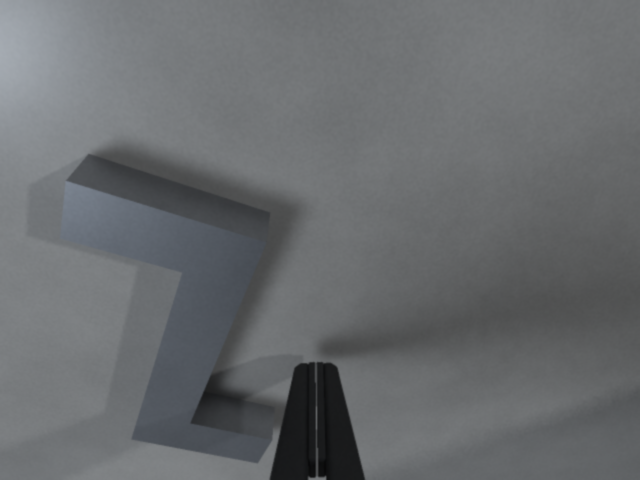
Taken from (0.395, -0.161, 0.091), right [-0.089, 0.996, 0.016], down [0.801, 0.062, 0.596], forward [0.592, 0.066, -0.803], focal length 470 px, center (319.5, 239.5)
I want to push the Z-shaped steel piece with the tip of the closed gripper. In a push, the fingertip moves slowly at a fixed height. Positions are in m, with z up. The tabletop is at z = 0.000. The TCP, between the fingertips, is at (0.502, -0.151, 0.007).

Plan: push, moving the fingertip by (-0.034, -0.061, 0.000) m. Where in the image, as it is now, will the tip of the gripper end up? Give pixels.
(61, 264)

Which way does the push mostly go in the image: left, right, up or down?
left

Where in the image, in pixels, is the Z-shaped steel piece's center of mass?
(191, 341)

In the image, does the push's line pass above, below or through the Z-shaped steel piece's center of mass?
Above it

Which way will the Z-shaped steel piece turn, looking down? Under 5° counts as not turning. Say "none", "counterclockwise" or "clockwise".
counterclockwise
